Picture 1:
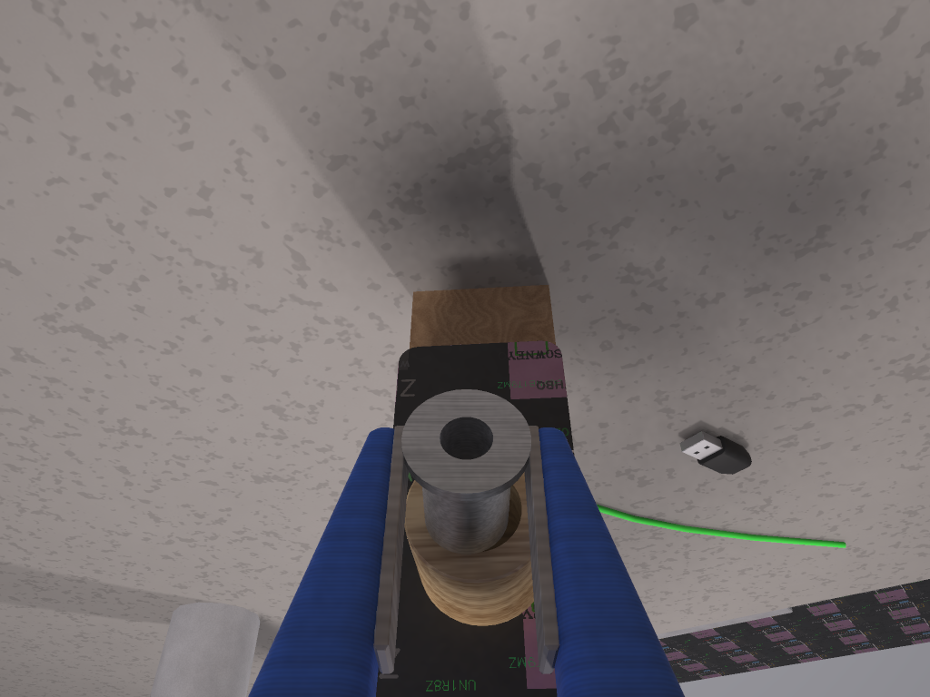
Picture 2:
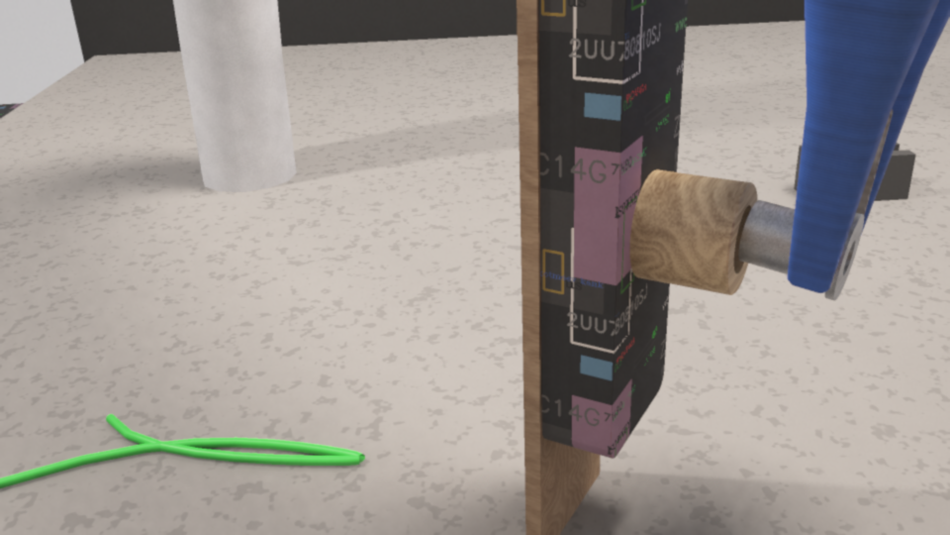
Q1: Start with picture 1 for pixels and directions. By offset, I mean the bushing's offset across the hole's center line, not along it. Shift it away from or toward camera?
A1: Away

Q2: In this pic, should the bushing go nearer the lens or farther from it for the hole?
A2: Farther

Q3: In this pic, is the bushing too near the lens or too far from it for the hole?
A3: Too near

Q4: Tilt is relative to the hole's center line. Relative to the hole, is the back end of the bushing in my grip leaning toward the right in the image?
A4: Yes

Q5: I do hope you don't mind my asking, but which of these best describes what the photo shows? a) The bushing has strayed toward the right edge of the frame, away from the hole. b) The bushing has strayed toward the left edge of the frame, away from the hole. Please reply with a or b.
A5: b

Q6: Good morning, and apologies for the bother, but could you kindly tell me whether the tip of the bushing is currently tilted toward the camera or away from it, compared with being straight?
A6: Toward

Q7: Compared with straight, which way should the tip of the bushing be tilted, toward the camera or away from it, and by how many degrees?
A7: Away from the camera, 5°
